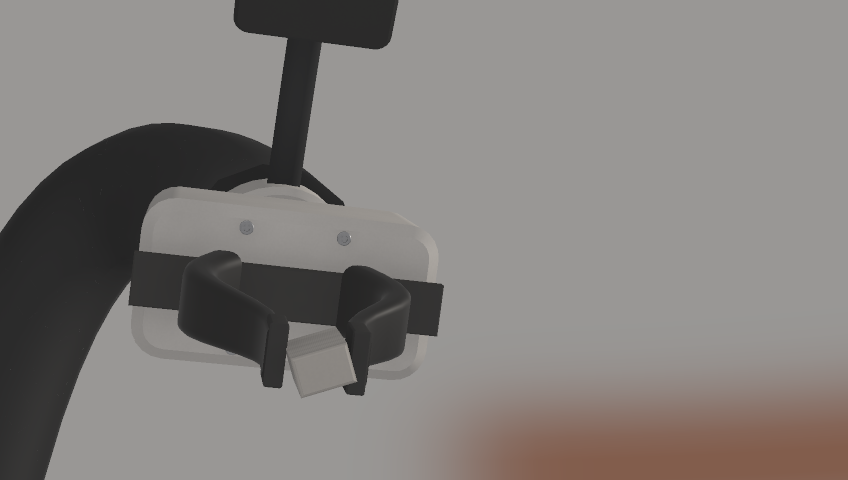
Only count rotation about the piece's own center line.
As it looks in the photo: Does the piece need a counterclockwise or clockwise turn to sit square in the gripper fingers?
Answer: clockwise
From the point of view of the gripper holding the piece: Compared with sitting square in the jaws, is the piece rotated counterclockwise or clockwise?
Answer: clockwise
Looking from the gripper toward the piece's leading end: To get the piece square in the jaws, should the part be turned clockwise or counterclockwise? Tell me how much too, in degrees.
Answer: counterclockwise, 22 degrees
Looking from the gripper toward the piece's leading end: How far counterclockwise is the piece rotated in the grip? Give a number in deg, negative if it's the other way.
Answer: -22
